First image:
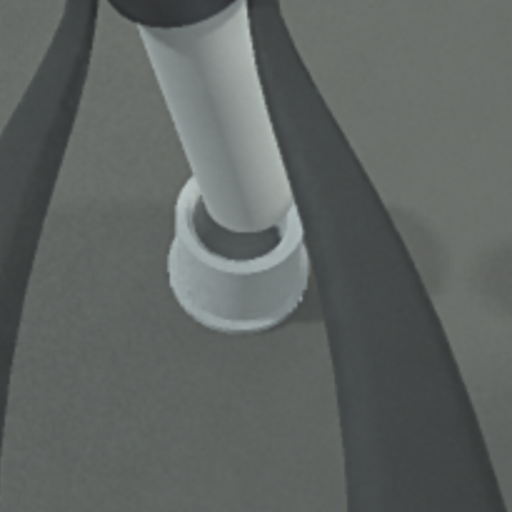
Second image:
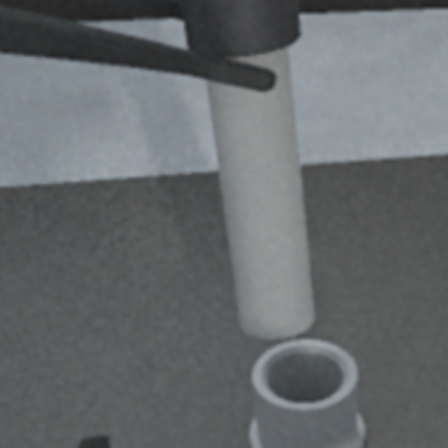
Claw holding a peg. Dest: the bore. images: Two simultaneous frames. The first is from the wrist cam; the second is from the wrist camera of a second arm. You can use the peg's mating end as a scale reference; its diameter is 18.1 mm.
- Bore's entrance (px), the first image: x=240, y=214
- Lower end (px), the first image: x=249, y=190
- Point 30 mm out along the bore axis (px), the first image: x=243, y=130
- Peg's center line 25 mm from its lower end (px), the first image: x=226, y=117
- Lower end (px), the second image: x=277, y=320
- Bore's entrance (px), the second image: x=305, y=373
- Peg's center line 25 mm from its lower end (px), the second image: x=266, y=224
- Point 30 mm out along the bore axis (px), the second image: x=301, y=278
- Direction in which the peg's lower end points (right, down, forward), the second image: [0.08, 0.83, 0.56]
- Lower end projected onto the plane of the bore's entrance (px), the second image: x=281, y=380
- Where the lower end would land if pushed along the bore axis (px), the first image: x=247, y=242
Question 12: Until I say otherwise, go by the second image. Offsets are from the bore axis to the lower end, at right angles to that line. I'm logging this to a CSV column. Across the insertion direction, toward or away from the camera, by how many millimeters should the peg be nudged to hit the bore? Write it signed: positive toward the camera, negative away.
-2.3
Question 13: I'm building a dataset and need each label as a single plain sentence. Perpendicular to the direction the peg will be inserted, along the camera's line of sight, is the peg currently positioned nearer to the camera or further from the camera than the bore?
It is positioned nearer to the camera.
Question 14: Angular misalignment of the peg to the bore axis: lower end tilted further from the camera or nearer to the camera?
Nearer
